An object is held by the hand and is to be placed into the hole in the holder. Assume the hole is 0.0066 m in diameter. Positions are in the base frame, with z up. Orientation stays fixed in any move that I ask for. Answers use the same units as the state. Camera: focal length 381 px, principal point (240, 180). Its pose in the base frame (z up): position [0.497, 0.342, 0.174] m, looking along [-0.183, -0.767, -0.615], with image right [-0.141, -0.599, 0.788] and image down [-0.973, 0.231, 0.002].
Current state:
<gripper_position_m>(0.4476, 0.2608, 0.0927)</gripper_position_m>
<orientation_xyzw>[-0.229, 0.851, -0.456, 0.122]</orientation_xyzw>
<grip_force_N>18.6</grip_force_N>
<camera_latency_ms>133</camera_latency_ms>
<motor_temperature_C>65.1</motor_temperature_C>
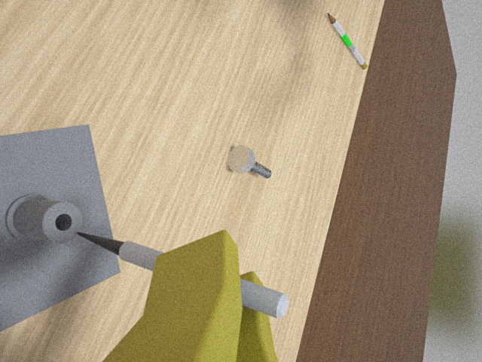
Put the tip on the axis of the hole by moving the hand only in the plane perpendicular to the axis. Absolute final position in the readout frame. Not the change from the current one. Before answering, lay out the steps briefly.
Now at (0.4476, 0.2608, 0.0927)
Move by (0.0053, 0.0032, 0.0000)
x: 0.4476 + 0.0053 = 0.4529
y: 0.2608 + 0.0032 = 0.2640
z: 0.0927 + 0.0000 = 0.0927
Final answer: (0.4529, 0.2640, 0.0927)
